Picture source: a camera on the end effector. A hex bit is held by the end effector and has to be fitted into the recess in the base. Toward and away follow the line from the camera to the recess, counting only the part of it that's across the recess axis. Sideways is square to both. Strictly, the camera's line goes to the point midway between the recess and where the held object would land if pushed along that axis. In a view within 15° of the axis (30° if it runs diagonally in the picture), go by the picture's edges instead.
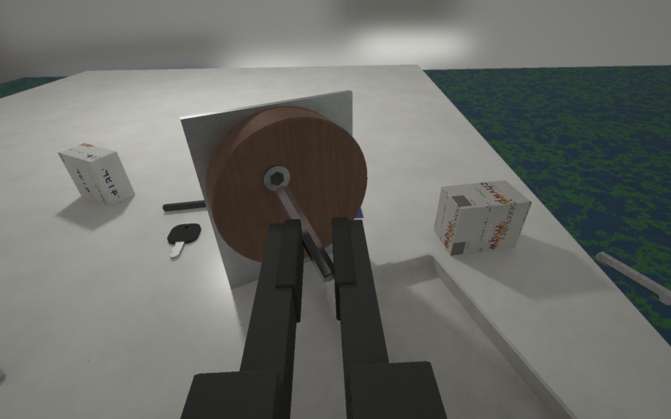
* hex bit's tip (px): (281, 190)
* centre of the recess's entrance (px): (277, 178)
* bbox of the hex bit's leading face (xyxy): [276, 186, 286, 194]
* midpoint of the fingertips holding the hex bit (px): (317, 236)
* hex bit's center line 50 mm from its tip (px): (319, 256)
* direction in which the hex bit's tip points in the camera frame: [-0.47, -0.70, 0.53]
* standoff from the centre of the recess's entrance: 6.4 mm
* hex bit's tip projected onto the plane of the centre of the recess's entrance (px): (278, 185)
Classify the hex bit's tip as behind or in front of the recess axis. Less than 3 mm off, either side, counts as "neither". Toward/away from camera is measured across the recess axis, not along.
behind
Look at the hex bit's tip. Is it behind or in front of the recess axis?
behind
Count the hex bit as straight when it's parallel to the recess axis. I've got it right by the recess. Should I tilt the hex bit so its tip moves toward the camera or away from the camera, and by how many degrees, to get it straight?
Tip away from the camera, 16°
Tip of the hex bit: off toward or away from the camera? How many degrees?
Toward, 16°
